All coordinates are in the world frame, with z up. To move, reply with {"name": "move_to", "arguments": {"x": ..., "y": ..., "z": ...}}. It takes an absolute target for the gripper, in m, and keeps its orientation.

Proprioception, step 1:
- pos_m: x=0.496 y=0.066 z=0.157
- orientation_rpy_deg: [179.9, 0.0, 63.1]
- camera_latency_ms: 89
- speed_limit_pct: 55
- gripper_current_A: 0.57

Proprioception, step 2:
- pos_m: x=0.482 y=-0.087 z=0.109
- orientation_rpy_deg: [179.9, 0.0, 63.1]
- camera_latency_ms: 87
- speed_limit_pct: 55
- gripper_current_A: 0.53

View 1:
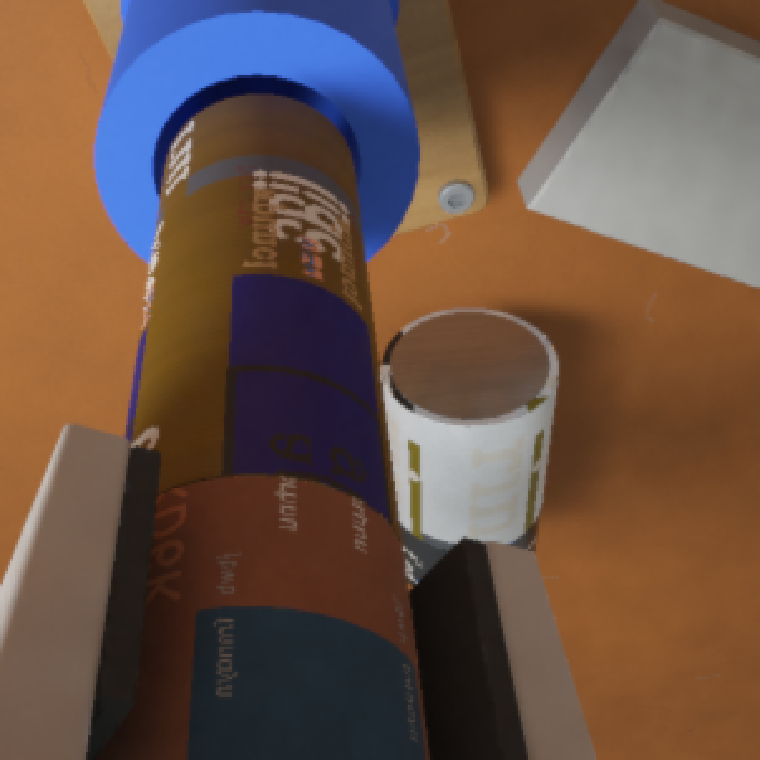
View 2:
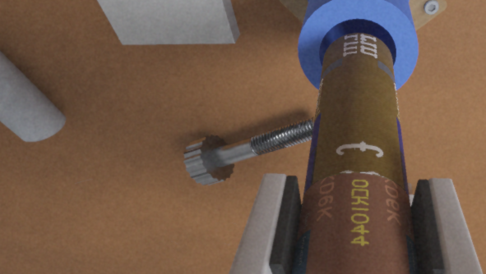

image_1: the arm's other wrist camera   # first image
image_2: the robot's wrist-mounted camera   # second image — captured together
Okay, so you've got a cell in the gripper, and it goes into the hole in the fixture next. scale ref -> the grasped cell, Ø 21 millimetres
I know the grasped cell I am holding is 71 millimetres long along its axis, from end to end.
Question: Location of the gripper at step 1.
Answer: x=0.496 y=0.066 z=0.157

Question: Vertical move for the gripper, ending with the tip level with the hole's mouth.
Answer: {"name": "move_to", "arguments": {"x": 0.482, "y": -0.087, "z": 0.106}}

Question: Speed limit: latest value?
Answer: 55%
